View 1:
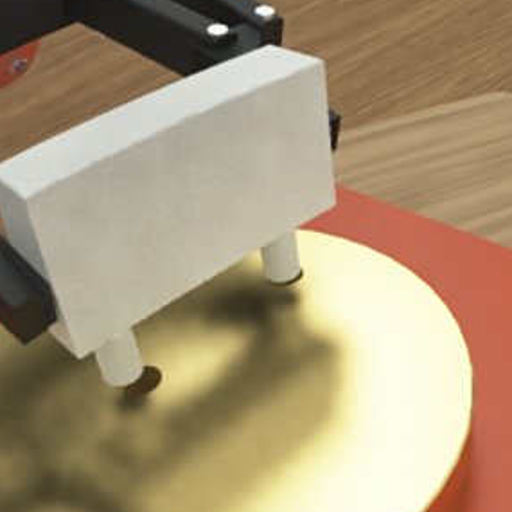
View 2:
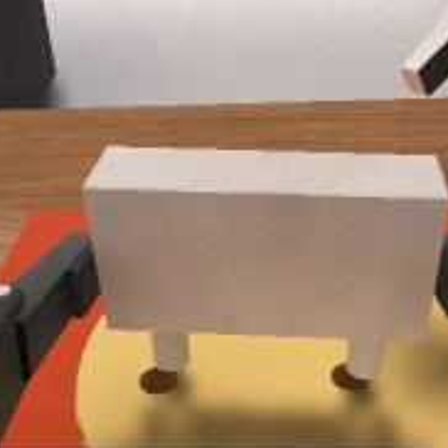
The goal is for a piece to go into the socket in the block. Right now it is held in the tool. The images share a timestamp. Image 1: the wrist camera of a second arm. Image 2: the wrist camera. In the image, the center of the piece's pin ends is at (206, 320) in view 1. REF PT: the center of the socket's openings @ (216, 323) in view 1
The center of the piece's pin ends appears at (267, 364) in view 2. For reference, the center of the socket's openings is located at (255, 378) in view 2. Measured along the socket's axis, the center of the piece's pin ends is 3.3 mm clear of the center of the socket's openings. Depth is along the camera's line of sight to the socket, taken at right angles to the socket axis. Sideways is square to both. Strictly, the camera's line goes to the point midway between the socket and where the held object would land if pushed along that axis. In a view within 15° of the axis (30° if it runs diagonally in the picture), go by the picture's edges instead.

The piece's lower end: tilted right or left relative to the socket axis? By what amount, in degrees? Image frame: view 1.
0 deg

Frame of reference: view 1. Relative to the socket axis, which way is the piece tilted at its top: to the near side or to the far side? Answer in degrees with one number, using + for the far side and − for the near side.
0

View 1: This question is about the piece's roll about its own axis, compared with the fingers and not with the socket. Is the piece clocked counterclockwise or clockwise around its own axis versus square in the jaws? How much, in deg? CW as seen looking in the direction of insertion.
4 deg clockwise

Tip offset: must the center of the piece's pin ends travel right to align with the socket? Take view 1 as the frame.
Yes

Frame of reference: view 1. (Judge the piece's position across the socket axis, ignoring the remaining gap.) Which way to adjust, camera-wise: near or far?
Far.

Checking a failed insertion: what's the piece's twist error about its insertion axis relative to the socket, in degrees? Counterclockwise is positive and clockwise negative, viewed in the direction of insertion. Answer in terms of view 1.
-5°

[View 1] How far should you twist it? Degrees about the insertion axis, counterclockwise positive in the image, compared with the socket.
+5
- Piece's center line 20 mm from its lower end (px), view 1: (188, 239)
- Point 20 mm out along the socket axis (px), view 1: (199, 245)
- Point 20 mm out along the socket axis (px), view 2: (254, 308)
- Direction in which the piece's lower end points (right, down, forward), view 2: [0.00, 0.82, 0.57]
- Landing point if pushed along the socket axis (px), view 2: (267, 375)
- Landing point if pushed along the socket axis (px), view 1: (209, 332)
